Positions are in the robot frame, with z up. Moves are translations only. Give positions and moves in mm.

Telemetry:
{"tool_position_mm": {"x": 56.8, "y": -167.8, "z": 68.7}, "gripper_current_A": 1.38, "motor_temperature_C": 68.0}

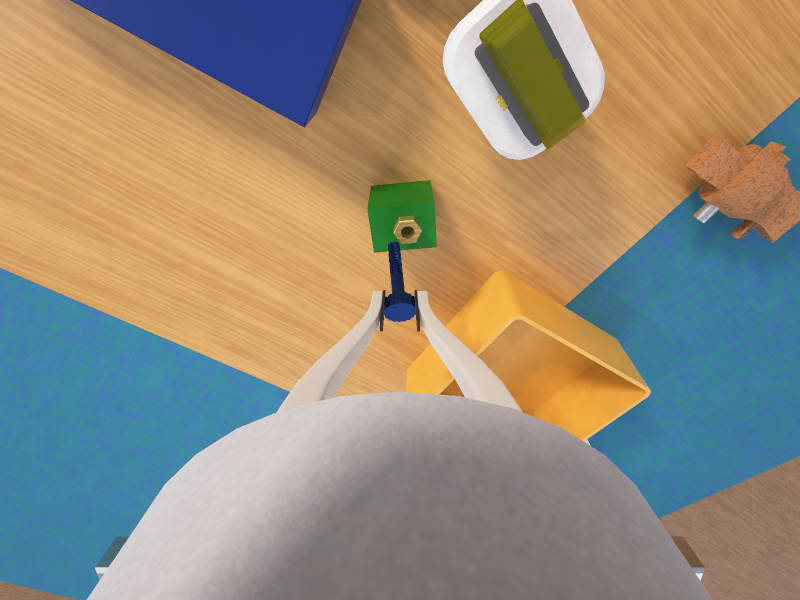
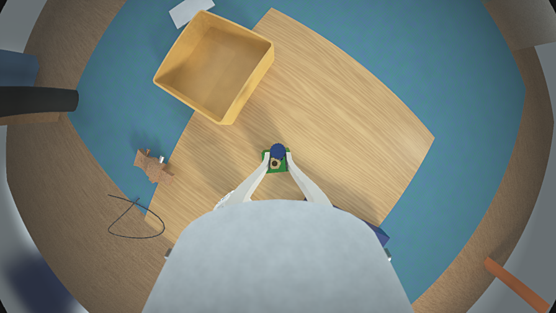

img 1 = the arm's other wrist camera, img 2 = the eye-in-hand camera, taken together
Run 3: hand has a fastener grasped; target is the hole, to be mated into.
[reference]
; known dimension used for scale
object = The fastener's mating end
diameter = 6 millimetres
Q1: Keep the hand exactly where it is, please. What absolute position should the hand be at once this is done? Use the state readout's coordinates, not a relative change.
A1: {"x": 56.8, "y": -167.8, "z": 68.7}
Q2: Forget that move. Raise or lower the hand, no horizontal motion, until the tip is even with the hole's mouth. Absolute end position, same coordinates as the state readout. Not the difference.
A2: {"x": 56.8, "y": -167.8, "z": 67.7}
